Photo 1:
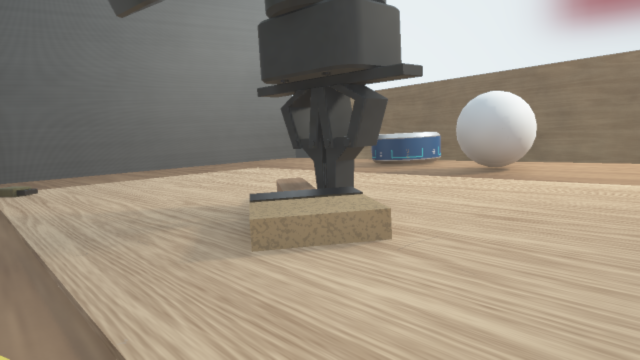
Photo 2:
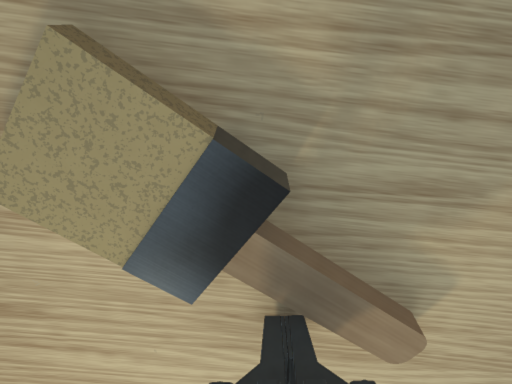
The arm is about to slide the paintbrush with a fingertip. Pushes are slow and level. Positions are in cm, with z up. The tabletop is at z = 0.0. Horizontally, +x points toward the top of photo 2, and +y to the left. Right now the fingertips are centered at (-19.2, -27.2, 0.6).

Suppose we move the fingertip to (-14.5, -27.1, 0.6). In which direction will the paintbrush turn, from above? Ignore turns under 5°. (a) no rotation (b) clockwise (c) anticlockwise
c

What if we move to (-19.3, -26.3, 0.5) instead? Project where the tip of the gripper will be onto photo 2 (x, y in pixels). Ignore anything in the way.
(259, 331)
